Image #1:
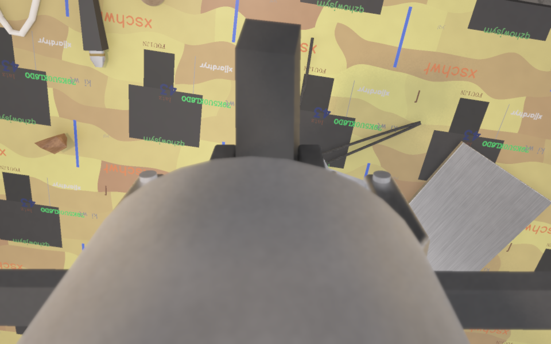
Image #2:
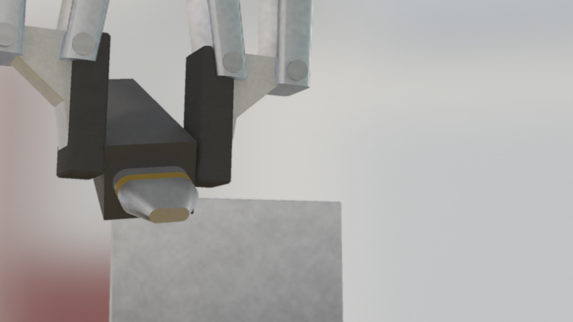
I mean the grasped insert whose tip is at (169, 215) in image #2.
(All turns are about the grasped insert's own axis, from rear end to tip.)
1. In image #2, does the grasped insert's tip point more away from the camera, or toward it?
toward
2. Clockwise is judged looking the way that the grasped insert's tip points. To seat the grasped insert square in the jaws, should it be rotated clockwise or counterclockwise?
counterclockwise
